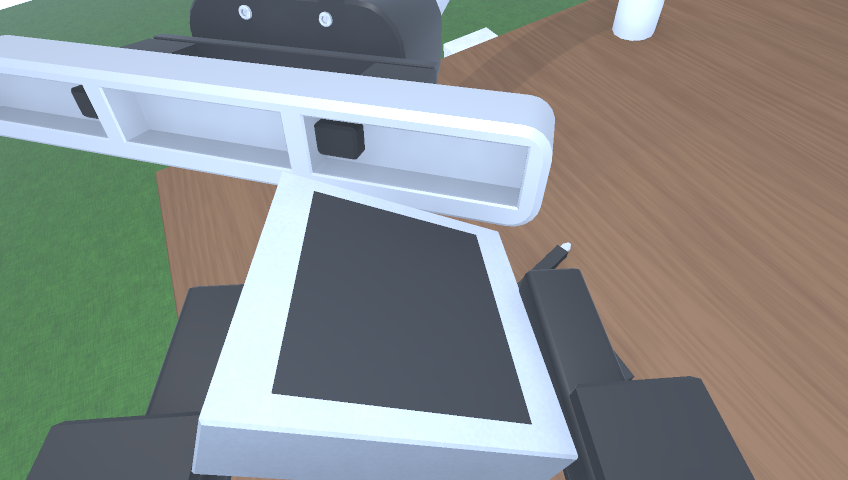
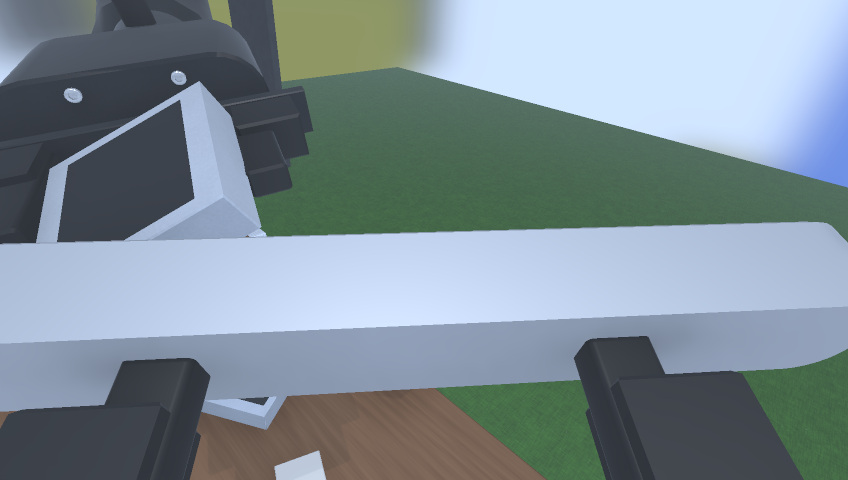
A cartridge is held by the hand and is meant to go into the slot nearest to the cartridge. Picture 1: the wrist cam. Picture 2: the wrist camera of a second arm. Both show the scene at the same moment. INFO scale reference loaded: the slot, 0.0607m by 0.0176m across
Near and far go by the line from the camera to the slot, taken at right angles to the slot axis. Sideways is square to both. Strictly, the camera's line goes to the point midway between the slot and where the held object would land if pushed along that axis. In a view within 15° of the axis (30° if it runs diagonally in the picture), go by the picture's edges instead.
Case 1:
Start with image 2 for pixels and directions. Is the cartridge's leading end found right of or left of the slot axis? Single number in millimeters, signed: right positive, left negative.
9.9

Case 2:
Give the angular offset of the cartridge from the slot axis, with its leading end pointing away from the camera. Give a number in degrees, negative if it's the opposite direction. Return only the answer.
-14

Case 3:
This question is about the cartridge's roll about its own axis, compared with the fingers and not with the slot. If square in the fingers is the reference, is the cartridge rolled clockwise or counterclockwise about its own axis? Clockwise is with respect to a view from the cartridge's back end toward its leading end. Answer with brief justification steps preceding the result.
Across its leading end, its midline runs from (55, 323) to (242, 213)
Square in the fingers, that would run from (19, 305) to (259, 236)
So it's rolled about 21° clockwise
=> clockwise

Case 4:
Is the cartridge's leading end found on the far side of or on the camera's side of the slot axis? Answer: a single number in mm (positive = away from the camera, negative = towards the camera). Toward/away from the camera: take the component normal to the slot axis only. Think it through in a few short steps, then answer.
Image 2: leading end at (148, 268), slot at (92, 275)
Image 1: leading end at (389, 225), slot at (408, 162)
Let g be the gap along the axis, d the offset away from image 2's camera, and s the offset to the right in image 2
s ≈ 9.9 mm
In image 2 it looks 5.7 mm out along the axis: 0.87 g - 0.49 d + 0.02 s = 5.7
In image 1 it looks 4.8 mm across the axis (right is positive): 0.92 d - 0.39 s = 4.8
Solving: g = 11.6 mm, d = 9.4 mm
=> 9.4

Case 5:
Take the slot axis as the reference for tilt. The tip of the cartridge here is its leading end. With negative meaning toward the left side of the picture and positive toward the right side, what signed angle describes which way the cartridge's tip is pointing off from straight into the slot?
+16°

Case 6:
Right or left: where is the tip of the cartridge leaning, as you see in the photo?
right

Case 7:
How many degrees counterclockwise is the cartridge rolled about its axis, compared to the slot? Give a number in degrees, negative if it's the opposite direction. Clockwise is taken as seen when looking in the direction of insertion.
-21

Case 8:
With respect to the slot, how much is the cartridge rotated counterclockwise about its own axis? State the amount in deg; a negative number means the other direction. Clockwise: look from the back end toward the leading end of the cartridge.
-21

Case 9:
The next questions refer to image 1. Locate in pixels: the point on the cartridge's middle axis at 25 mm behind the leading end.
(392, 293)

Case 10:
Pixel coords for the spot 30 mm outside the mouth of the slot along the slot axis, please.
(367, 226)

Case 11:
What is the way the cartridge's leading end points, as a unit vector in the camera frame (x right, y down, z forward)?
[-0.09, -0.64, 0.77]

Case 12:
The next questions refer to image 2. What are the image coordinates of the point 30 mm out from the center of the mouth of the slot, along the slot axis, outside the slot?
(141, 184)

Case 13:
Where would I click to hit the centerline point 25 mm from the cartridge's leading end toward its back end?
(146, 208)

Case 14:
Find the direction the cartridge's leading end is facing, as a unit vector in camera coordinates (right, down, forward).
[0.42, 0.70, -0.58]

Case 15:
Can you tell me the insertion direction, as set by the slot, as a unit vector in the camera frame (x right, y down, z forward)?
[0.07, 0.76, -0.64]

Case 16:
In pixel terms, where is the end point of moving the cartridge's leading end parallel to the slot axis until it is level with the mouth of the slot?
(132, 306)

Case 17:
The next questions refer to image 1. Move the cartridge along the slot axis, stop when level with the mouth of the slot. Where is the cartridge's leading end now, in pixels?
(402, 203)

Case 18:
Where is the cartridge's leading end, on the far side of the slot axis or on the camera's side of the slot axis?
far side
